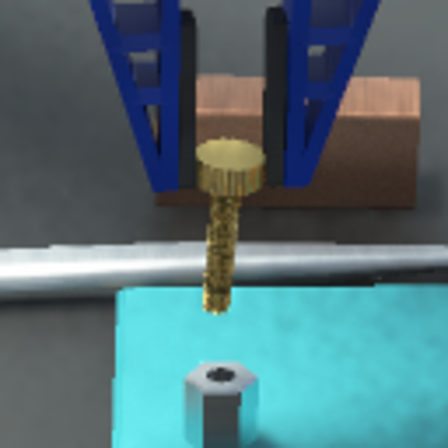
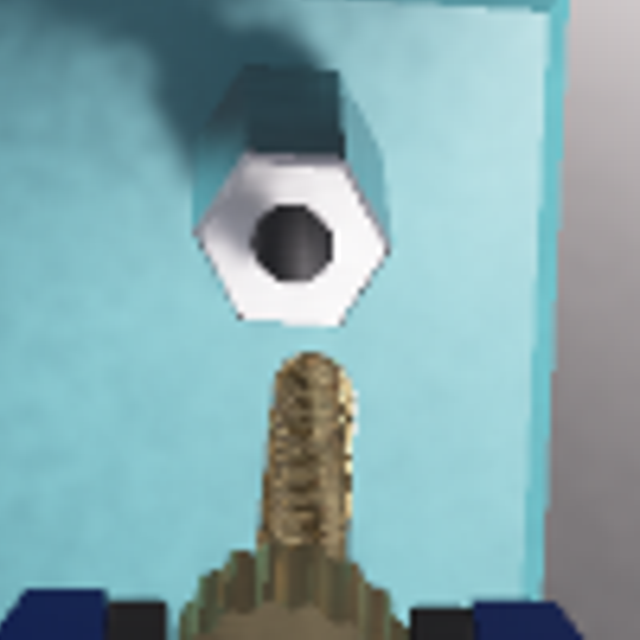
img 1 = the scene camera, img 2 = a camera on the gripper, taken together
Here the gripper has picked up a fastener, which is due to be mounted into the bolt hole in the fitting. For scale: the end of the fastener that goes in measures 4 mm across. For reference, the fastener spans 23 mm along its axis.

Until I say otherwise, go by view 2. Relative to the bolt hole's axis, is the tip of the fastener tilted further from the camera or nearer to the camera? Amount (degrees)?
further, 4°
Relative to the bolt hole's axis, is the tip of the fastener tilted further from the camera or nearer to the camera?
further
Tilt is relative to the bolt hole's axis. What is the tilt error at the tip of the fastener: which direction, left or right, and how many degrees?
Right, 4°
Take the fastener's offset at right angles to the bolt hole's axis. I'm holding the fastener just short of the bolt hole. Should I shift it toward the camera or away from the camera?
I should shift it toward the camera.
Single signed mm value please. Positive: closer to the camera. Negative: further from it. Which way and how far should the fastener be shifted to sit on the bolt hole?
1.8
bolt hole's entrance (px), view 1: (221, 375)
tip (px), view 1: (215, 308)
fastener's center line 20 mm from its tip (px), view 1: (228, 176)
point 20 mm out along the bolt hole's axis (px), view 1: (223, 243)
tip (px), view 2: (313, 390)
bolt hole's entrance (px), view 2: (292, 244)
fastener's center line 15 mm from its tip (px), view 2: (299, 590)
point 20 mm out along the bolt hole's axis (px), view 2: (302, 498)
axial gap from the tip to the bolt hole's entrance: 9.6 mm
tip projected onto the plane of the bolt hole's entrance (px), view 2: (307, 277)
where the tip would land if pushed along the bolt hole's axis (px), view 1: (215, 369)
